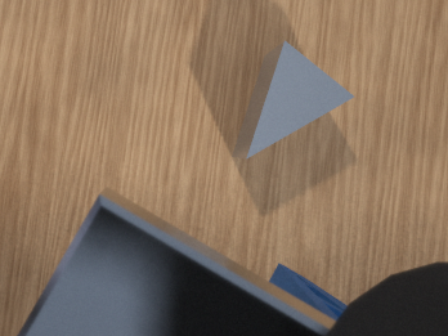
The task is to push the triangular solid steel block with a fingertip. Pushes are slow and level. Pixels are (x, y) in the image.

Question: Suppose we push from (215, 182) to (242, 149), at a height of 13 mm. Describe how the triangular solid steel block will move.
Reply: It slides along with almost no turn.
